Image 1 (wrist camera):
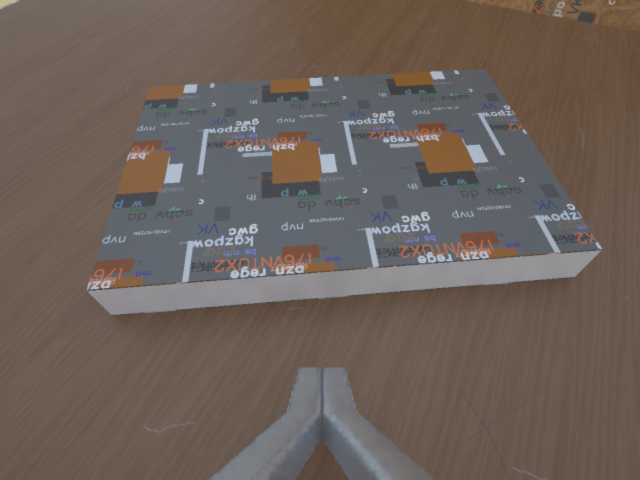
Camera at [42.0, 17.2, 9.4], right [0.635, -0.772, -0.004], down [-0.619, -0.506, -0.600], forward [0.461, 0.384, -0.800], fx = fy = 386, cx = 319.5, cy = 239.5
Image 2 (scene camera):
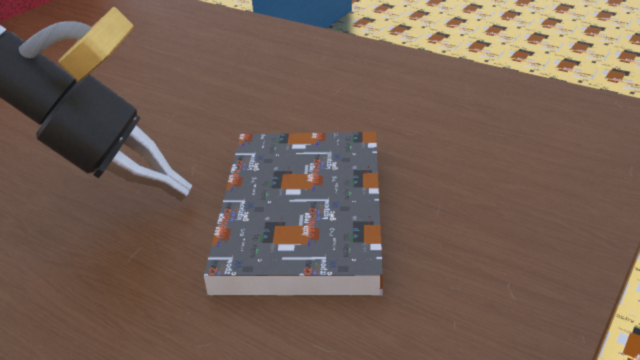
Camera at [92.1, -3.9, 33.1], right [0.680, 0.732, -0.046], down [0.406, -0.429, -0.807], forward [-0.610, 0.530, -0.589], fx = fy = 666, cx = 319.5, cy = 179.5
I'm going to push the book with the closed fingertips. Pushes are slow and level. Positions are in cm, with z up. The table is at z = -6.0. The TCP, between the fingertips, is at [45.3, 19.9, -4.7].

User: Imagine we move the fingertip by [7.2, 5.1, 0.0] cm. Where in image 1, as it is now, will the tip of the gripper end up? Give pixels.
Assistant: [333, 201]

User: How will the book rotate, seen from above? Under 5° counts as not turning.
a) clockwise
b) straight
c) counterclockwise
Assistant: b

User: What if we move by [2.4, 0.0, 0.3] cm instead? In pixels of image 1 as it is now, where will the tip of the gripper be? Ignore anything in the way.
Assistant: [361, 330]
